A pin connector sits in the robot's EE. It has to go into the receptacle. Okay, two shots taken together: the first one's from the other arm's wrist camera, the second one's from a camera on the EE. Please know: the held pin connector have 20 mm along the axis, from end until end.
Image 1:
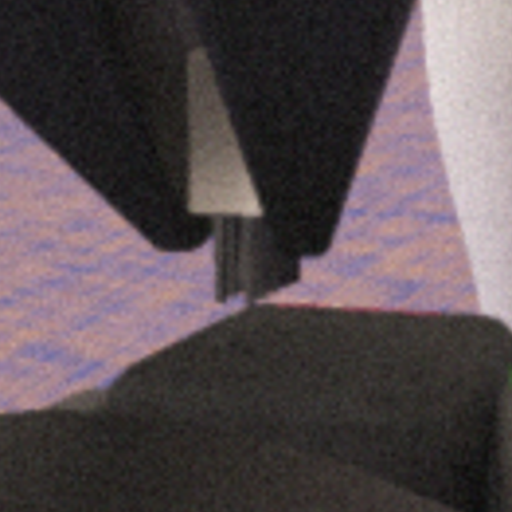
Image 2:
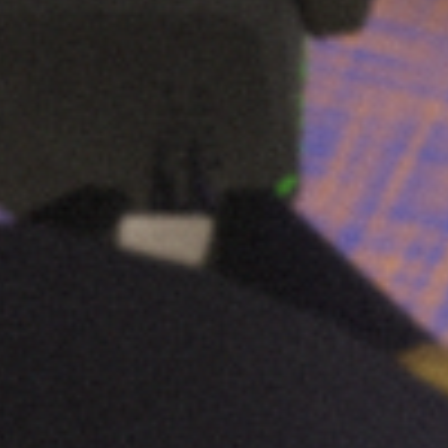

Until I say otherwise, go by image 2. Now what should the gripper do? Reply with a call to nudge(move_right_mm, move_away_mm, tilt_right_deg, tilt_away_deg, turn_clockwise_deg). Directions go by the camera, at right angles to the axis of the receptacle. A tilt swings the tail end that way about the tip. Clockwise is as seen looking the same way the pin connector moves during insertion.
nudge(0.0, -0.1, 0, 0, 0)

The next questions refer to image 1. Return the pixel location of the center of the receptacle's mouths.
(260,338)

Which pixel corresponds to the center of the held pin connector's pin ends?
(259,291)

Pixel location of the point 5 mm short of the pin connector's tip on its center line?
(258,231)

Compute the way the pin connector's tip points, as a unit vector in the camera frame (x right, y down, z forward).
[-0.02, 0.97, 0.23]

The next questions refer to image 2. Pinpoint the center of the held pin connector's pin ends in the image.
(186,175)

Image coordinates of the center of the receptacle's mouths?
(190,129)

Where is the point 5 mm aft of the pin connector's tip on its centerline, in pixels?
(181,235)

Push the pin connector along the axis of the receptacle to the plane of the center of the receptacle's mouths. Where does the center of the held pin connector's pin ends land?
(190,130)

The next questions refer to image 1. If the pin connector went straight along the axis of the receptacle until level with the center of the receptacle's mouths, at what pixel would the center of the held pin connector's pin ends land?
(260,338)
